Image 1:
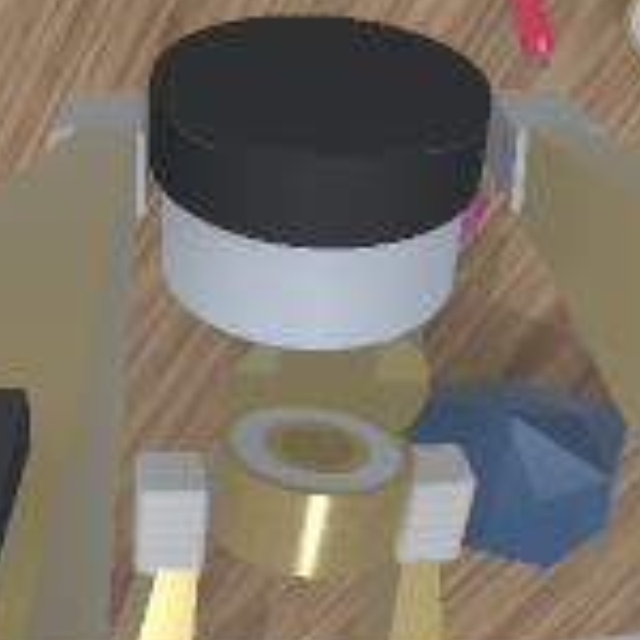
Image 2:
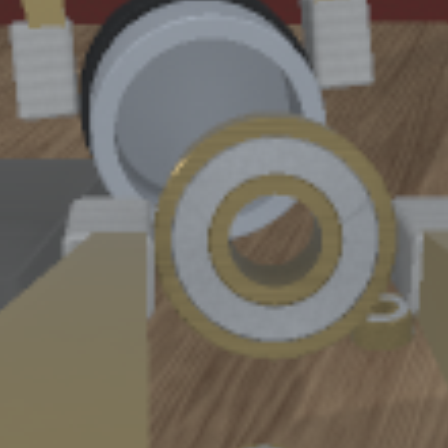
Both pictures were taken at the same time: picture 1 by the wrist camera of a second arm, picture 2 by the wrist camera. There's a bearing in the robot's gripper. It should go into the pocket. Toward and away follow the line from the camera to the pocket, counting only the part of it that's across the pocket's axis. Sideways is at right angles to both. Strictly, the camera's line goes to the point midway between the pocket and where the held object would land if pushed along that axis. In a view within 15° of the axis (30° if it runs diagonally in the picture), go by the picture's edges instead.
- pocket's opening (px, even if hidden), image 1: (307, 264)
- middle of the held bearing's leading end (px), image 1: (316, 446)
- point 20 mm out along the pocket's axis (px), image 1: (296, 398)
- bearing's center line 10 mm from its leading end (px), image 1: (304, 509)
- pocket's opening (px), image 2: (210, 132)
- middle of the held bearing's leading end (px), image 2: (270, 223)
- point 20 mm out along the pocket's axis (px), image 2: (228, 176)
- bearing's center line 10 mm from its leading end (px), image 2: (274, 237)
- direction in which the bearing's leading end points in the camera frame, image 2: [0.04, -0.05, 1.00]
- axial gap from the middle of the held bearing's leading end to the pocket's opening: 30.5 mm
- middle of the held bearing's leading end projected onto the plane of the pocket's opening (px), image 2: (235, 148)
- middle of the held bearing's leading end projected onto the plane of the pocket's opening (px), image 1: (335, 252)
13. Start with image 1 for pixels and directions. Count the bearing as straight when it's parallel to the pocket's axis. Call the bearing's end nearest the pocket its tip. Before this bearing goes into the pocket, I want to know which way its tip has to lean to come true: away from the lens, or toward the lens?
Toward the lens
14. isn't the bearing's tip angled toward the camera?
no
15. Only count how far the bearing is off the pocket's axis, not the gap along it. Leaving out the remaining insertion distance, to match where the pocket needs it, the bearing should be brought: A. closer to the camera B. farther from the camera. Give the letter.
A
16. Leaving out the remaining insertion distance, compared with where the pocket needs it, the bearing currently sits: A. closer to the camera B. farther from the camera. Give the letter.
B
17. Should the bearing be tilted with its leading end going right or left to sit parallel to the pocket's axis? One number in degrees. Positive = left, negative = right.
4
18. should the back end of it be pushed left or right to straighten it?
right
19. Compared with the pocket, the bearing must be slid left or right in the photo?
Left
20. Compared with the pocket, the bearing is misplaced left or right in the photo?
Right
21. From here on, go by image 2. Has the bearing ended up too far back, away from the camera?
Yes
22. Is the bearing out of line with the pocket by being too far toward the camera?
No
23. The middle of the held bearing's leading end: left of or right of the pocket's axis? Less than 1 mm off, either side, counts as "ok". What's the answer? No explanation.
right
